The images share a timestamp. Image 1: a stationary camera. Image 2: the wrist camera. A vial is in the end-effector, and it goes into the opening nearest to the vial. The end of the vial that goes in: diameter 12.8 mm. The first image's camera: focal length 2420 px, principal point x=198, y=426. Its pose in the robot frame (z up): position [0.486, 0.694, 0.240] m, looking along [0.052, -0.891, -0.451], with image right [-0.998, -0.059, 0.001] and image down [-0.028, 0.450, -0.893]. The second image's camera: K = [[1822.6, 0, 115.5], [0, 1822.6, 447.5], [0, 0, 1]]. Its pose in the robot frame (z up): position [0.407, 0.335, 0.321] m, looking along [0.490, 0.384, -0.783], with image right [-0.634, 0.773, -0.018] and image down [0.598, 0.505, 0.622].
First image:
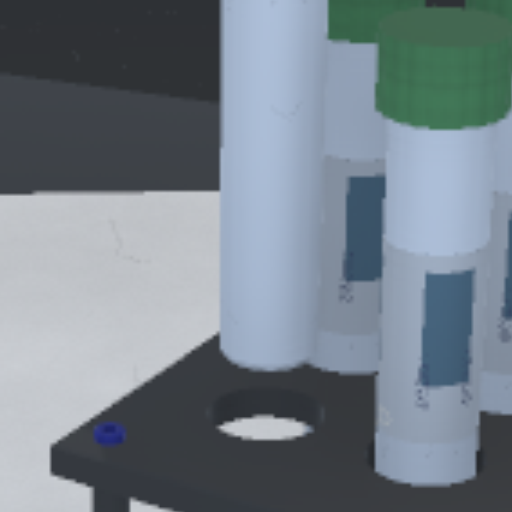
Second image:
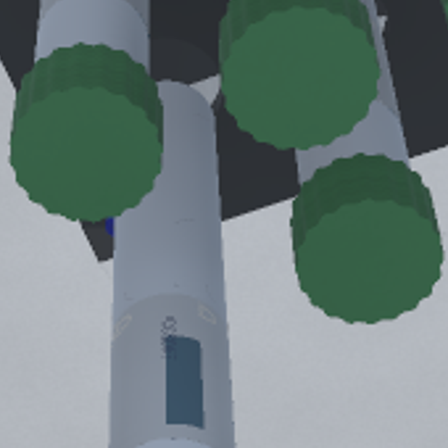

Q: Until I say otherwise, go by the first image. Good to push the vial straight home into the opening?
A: Yes. It's lined up and straight, so push it straight in.
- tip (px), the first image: x=268, y=351
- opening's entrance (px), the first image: x=266, y=413
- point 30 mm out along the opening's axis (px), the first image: x=269, y=198
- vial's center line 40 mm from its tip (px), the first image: x=274, y=53
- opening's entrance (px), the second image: x=165, y=91
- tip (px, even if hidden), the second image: x=165, y=121
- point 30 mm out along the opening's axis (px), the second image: x=166, y=206
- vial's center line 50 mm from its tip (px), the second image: x=169, y=341
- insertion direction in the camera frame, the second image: [0.02, -0.62, 0.78]
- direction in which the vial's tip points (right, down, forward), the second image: [0.01, -0.62, 0.78]
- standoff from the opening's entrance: 8.9 mm
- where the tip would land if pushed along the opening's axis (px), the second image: x=165, y=89
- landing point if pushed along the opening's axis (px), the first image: x=267, y=412
